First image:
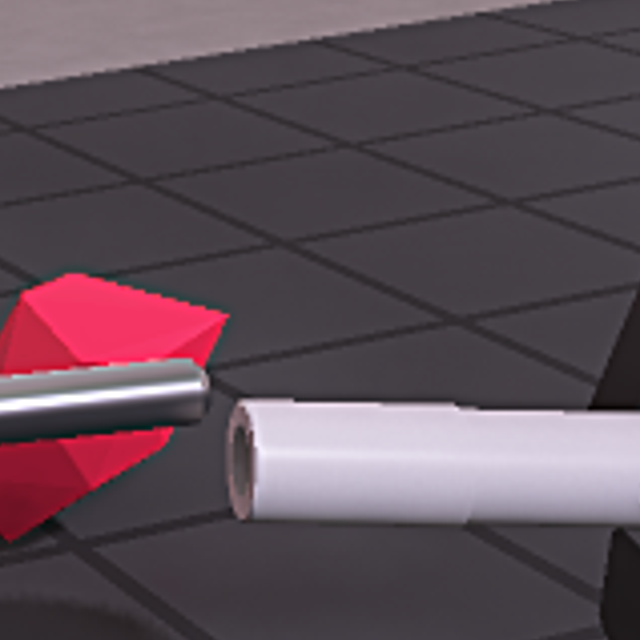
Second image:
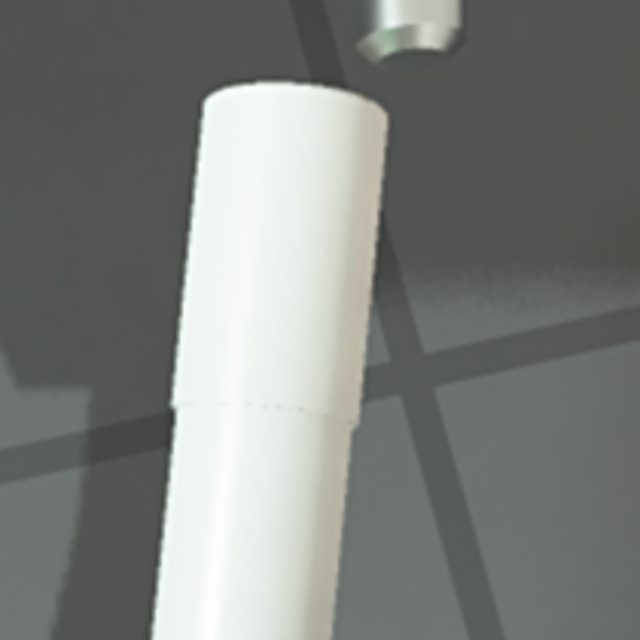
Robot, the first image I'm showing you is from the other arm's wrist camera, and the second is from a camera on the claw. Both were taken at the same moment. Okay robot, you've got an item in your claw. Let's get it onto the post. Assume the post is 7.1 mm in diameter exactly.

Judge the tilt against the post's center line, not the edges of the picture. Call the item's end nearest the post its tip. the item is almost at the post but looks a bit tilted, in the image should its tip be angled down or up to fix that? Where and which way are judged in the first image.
its tip should be angled down.

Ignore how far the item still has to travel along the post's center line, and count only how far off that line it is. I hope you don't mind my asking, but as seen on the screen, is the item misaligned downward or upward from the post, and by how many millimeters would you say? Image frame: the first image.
Downward, 7.6 mm

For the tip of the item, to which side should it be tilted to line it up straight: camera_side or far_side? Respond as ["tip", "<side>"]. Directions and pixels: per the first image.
["tip", "camera_side"]

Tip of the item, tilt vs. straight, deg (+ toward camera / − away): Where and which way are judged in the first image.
-5°

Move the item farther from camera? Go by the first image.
Yes

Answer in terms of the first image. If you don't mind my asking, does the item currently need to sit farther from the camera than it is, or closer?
farther

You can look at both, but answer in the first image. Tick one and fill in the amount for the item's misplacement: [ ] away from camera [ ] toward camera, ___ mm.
Toward camera, 4.2 mm
